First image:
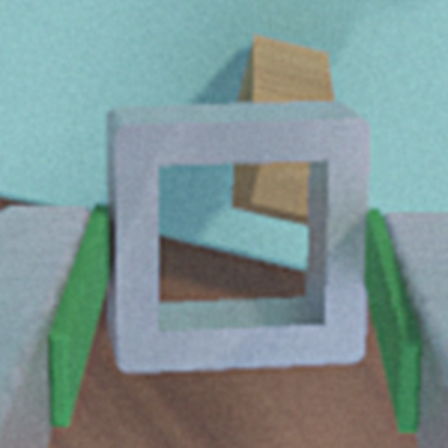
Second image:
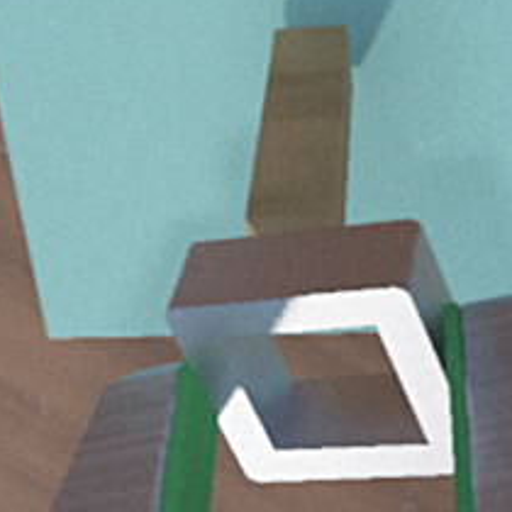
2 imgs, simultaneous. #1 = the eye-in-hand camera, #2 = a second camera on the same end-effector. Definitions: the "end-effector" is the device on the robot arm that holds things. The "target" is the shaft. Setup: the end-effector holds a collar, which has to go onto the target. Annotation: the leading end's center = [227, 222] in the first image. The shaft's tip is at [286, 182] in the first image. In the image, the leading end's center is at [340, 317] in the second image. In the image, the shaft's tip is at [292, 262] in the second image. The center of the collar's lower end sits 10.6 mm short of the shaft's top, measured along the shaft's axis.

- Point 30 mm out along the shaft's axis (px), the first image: [291, 294]
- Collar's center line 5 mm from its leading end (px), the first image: [236, 236]
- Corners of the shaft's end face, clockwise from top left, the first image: [265, 147], [322, 162], [307, 216], [250, 202]
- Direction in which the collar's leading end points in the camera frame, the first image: [-0.14, -0.26, 0.96]
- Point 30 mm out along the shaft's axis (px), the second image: [267, 496]
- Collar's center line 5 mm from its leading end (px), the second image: [330, 359]
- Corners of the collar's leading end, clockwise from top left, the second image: [186, 240], [419, 214], [493, 394], [271, 407]
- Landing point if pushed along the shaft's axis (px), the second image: [344, 245]
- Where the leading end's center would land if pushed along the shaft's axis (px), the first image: [229, 187]

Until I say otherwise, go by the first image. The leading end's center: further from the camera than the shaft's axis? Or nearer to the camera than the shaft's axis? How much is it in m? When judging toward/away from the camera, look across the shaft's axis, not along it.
0.0005 m further

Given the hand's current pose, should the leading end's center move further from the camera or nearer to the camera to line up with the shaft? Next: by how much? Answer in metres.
0.0005 m nearer

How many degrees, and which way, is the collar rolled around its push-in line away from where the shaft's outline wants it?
13° counterclockwise.

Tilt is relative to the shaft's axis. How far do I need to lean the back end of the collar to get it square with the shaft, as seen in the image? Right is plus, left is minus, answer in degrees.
-10°

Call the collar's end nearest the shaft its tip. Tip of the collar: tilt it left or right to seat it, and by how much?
Right by 10°

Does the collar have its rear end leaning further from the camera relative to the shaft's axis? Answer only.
No

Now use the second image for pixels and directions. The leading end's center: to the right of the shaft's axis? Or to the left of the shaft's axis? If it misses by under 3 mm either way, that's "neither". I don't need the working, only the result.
Right

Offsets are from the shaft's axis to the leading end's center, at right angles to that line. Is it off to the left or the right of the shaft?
right
